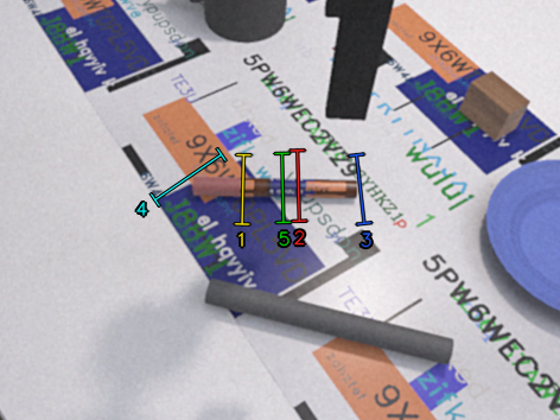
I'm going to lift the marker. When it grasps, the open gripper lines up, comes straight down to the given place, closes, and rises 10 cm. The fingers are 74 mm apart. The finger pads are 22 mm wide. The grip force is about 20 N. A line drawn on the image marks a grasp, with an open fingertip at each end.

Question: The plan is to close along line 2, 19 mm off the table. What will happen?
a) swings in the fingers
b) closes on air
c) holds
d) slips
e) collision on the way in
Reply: b
